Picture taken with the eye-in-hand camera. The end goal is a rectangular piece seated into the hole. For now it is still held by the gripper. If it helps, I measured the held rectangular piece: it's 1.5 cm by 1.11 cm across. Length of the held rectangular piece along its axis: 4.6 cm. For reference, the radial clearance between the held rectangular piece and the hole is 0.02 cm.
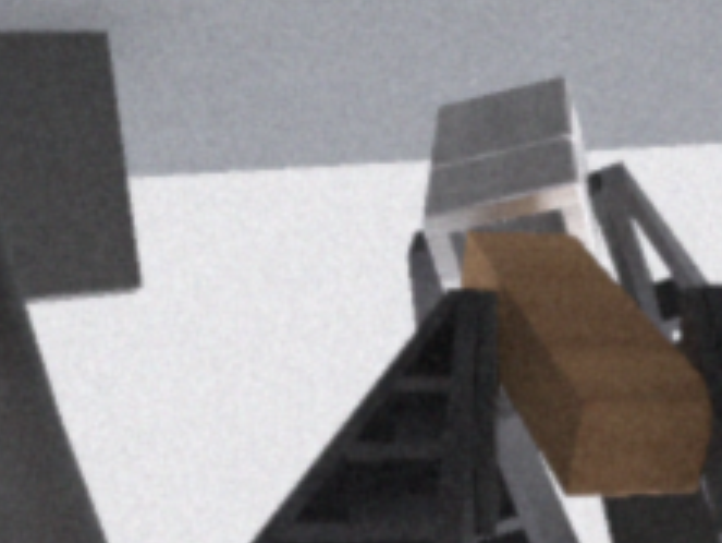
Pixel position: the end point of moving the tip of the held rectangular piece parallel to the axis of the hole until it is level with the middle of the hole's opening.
(513, 257)
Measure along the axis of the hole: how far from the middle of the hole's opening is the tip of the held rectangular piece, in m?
0.0029 m
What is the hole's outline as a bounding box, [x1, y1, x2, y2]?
[449, 208, 579, 304]
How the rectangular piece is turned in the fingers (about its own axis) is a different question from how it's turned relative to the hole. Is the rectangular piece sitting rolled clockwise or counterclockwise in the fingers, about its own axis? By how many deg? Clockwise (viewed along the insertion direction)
clockwise, 10°
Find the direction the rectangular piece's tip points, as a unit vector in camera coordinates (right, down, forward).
[-0.29, -0.46, 0.84]
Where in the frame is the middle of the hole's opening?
(515, 257)
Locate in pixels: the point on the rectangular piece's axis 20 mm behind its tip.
(563, 336)
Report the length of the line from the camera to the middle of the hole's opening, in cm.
15.4 cm
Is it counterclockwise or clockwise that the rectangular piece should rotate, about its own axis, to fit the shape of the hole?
counterclockwise
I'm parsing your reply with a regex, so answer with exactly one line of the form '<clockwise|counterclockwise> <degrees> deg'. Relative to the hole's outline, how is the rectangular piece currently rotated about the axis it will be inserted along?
clockwise 24 deg
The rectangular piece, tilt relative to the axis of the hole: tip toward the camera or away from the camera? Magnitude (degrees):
away, 5°
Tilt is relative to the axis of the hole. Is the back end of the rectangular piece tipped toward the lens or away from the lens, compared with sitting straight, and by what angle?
Toward the lens, 5°
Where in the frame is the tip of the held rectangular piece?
(513, 268)
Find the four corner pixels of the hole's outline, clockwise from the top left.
(449, 234), (560, 208), (579, 280), (472, 304)
